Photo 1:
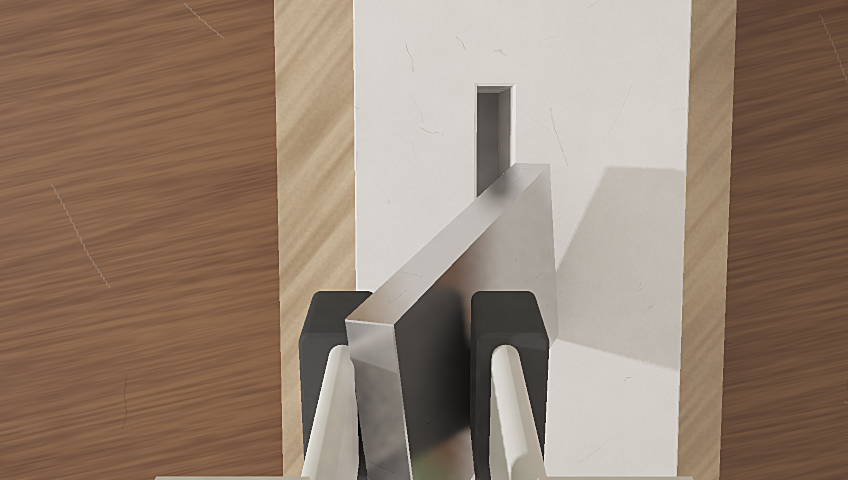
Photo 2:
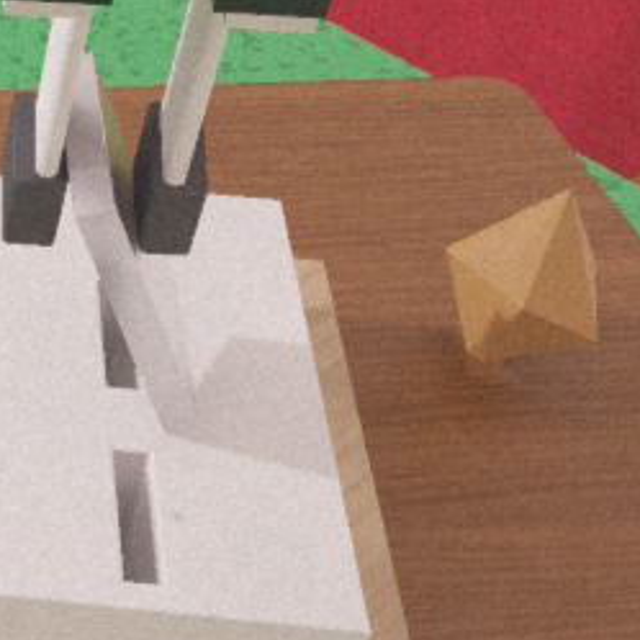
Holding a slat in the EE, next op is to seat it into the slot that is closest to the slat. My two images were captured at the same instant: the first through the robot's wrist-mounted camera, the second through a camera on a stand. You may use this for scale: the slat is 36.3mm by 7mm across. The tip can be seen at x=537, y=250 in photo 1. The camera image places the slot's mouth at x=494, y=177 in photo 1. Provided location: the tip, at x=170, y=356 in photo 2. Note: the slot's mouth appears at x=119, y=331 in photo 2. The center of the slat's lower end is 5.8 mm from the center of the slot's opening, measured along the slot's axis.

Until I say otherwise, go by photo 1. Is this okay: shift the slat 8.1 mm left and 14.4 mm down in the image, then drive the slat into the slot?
Not yet. That move goes the wrong way. Swing the slat's rear end 24.7° right and 15.2° up in the image, pivoting on its tip. Roll it 2.8° clockwise, as seen from its rear end. Move the slat 8.1 mm left and 14.4 mm up in the image. Then push it straight in.
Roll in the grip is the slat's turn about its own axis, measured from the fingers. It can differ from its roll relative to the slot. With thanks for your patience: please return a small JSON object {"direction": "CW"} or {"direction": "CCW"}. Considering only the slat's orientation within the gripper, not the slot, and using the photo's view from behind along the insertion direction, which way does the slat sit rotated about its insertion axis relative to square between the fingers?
{"direction": "CCW"}
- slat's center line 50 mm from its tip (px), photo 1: x=442, y=372
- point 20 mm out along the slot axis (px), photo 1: x=505, y=181
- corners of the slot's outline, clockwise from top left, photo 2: x=97, y=277, x=131, y=280, x=143, y=388, x=107, y=385
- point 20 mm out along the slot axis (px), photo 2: x=139, y=252
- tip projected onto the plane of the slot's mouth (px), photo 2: x=164, y=378
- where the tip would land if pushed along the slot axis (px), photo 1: x=533, y=247
